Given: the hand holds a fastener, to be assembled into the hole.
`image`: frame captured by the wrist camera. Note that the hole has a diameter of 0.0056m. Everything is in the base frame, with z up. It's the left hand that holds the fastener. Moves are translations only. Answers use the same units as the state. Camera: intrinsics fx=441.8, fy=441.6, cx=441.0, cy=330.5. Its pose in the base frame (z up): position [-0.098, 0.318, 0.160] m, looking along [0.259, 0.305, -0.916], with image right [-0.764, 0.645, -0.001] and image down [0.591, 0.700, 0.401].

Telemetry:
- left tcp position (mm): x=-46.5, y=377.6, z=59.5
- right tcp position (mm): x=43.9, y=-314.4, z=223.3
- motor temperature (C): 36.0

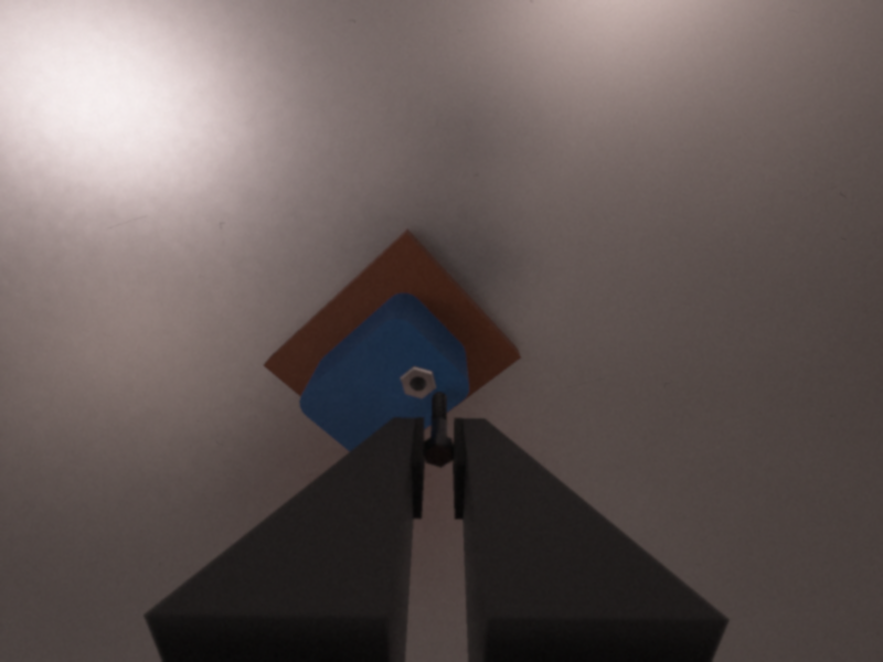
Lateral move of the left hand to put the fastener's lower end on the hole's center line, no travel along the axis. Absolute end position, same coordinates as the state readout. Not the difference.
x=-43.6, y=370.1, z=59.5
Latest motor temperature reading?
36.0 C
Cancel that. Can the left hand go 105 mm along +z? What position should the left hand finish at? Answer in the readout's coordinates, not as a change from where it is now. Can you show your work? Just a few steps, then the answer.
Now at x=-46.5, y=377.6, z=59.5
Move by x=0.0, y=0.0, z=105.0
x: -46.5 + 0.0 = -46.5
y: 377.6 + 0.0 = 377.6
z: 59.5 + 105.0 = 164.5
Answer: x=-46.5, y=377.6, z=164.5
